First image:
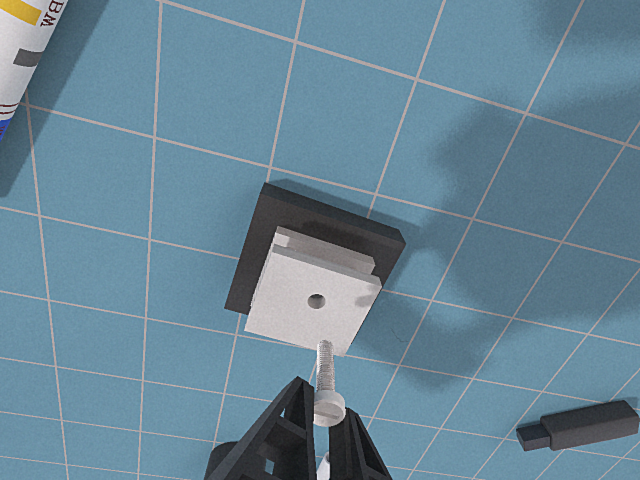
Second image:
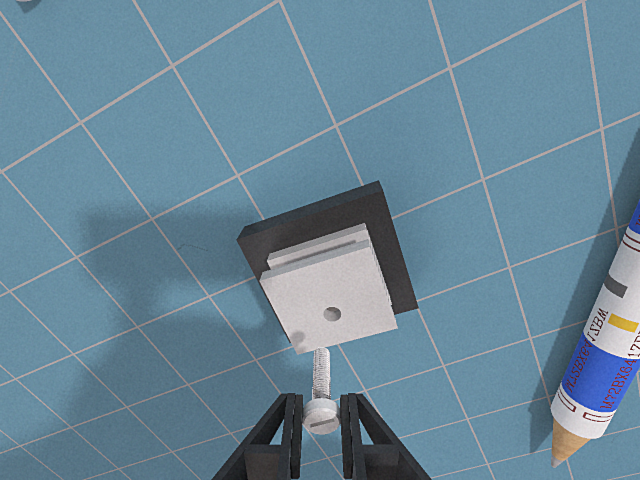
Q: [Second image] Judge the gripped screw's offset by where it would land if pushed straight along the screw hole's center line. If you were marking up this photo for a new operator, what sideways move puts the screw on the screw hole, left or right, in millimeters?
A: Right, 3 mm
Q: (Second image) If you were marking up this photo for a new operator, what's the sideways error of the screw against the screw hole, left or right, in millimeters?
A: Left, 3 mm
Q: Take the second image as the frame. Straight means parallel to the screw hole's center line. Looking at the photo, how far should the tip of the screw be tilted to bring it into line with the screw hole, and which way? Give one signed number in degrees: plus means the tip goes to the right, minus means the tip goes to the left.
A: 2°
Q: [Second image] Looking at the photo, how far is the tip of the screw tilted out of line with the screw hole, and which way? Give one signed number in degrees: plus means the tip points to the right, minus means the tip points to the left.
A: -2°
